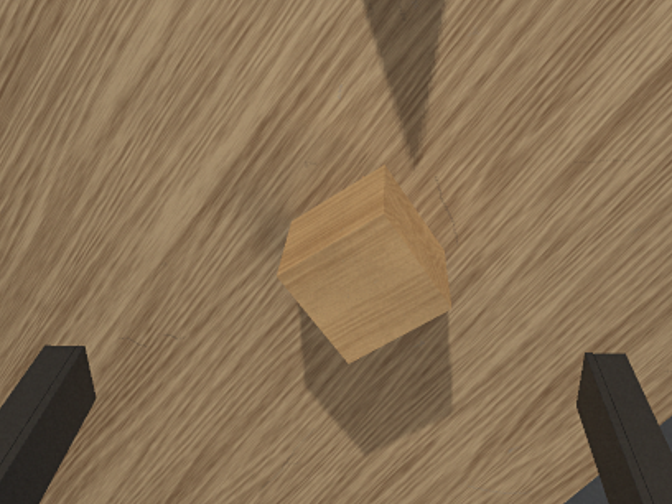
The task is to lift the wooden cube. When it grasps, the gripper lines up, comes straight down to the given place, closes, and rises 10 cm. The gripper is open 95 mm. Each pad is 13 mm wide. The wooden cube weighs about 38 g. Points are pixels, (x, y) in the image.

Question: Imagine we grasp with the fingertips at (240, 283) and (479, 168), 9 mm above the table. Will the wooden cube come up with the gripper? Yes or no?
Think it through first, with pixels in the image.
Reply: Way in: clear.
The fingers overlap it by 31 mm from their tips.
Width at the pads: 40 mm
Once gripped, the pads press on it about 5° from head-on.
Weight: about 38 g
Center of mass: (366, 262), 9 mm horizontally from the middle of where it's gripped
The pads can hold that.
Answer: Yes
